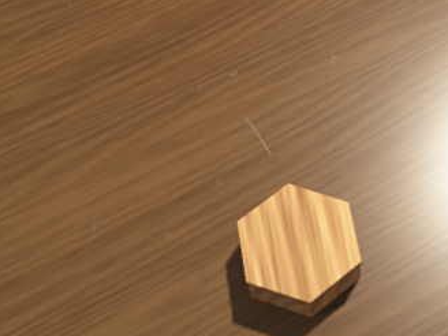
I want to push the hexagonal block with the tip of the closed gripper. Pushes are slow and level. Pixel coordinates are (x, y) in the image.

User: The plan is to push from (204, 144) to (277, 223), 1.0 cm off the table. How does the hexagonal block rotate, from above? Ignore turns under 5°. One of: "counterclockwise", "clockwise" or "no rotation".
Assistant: no rotation
